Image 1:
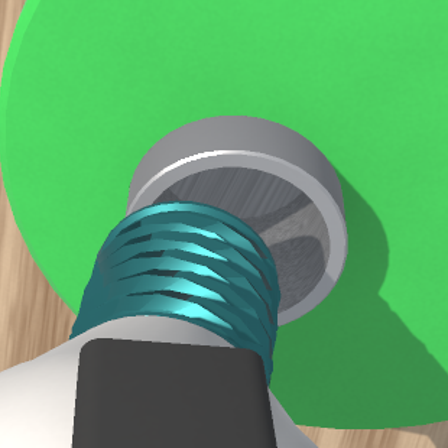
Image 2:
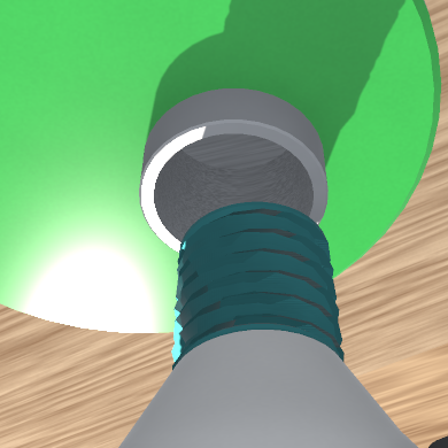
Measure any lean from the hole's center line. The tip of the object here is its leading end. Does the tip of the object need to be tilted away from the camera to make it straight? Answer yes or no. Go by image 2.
yes
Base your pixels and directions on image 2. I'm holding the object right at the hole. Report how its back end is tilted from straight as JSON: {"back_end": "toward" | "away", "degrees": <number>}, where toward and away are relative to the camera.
{"back_end": "away", "degrees": 5}
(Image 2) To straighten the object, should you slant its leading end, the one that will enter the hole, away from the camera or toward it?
away
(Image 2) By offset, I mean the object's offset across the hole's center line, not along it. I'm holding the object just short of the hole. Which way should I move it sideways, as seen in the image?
Left.
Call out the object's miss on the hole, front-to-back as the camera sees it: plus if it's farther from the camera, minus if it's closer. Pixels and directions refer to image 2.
+5.3 mm
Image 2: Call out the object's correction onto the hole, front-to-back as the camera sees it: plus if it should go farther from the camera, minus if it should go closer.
-5.3 mm
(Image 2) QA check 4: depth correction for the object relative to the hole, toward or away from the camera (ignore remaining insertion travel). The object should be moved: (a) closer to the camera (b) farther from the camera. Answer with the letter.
a
